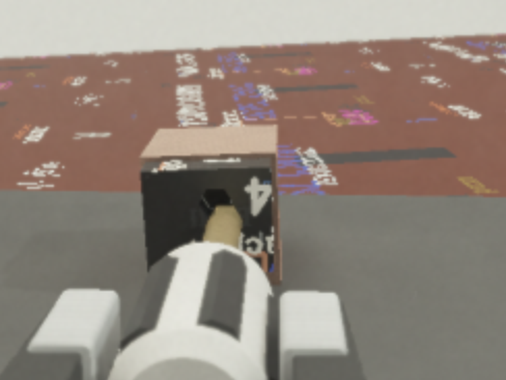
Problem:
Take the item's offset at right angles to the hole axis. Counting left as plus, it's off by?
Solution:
-3.3 mm

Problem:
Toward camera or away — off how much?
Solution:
3.0 mm away from the camera.

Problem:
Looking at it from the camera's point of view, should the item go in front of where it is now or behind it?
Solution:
front
